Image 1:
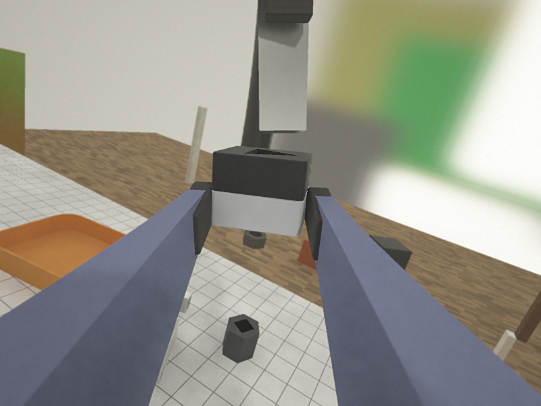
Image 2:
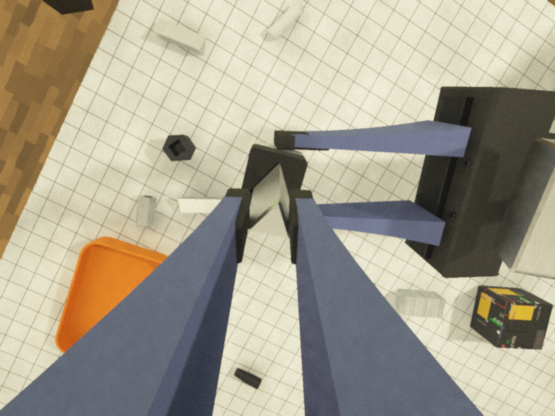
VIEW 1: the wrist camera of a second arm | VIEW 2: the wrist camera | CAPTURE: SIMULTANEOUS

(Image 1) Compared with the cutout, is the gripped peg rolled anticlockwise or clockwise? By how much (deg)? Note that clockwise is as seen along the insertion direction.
0°
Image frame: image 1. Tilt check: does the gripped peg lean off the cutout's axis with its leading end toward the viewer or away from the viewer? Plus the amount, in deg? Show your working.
If it were straight, the gripped peg would be seen about 87° from end-on
It's seen about 88° from end-on
Its tail end leans 88 - 87 = 1° away from the viewer, so its leading end points toward the viewer
So: Toward, 1°
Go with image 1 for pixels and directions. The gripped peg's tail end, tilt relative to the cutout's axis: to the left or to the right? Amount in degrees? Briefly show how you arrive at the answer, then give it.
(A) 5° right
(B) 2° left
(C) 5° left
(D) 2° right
Leading end at (278, 132)
30 mm back along its center line: (278, 51)
If it were straight, that would be at (285, 51)
The difference has a component of 6.4 px to the left
At about 2.66 px/mm, that's 6.4 / 2.66 = 2.4 mm
Its tail end leans asin(2.4 / 30) = 5° that way, so its leading end points to the right
So: C
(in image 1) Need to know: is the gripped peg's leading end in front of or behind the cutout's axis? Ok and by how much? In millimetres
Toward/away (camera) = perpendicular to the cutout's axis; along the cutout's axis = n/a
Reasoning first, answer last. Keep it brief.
Image 1: leading end at (278, 132), cutout at (266, 152)
Image 2: leading end at (274, 182), cutout at (272, 185)
Let g be the gap along the axis, d the offset away from image 1's camera, and s the offset to the right in image 1
s ≈ 4.0 mm
In image 1 it looks 8.1 mm out along the axis: 0.99 g + 0.11 d = 8.1
In image 2 it looks 1.2 mm across the axis (right is positive): -1.0 d + 0.08 s = 1.2
Solving: g = 8.3 mm, d = -0.9 mm
So: In front, 0.9 mm
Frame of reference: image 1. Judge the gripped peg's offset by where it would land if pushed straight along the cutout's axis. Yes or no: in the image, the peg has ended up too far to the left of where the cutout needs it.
No
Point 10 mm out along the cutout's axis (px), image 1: (268, 127)
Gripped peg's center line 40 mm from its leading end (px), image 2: (272, 214)
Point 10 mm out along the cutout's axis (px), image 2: (272, 190)
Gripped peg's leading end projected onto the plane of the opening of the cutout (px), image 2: (274, 178)
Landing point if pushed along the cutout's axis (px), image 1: (276, 153)
